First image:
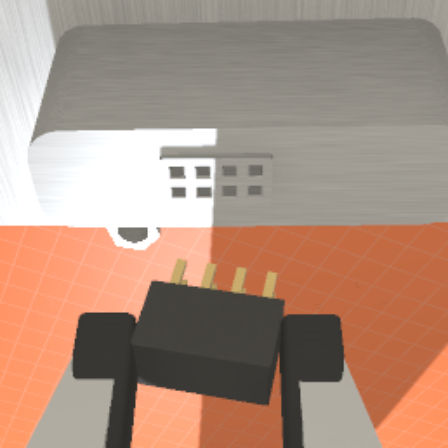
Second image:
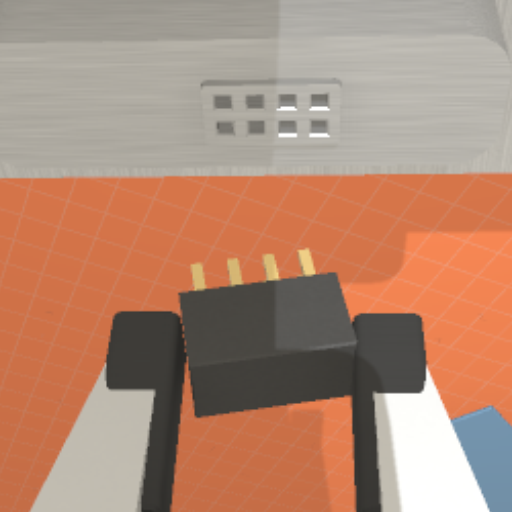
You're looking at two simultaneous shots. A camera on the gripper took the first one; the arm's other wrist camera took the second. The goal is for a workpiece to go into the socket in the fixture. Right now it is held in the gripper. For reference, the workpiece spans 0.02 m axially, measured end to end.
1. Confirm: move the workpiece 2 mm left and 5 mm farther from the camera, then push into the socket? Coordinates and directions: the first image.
Not yet. Tilt the workpiece's rear end 10.8° right, pivoting on its leading end. Then make that move, and push it straight in.

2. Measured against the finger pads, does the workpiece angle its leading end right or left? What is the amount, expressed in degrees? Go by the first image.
right, 10.8°

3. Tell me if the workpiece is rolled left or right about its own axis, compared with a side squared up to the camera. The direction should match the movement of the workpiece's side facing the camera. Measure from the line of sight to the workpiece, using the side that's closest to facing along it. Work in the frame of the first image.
left

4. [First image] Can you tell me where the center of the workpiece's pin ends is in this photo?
(226,278)

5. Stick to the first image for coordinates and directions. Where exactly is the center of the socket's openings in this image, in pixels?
(216,182)

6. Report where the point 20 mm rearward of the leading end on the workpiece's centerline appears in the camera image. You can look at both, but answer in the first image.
(200,375)

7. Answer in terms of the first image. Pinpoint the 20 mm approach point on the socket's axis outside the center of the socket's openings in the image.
(214,254)

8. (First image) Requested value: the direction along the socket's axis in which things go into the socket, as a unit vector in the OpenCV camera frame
[0.03, -0.77, 0.64]

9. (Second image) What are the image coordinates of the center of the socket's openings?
(271,115)

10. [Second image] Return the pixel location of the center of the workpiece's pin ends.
(250,273)

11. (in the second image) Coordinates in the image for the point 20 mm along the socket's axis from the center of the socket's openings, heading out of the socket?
(268,200)

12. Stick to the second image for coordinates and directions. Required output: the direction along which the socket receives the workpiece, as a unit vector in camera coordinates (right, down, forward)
[0.03, -0.77, 0.64]

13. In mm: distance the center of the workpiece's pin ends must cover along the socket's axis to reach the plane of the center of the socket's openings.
30 mm

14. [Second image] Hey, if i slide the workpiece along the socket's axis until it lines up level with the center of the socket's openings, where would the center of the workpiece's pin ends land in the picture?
(257,138)

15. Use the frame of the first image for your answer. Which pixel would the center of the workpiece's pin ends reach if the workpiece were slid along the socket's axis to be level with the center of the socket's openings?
(228,163)
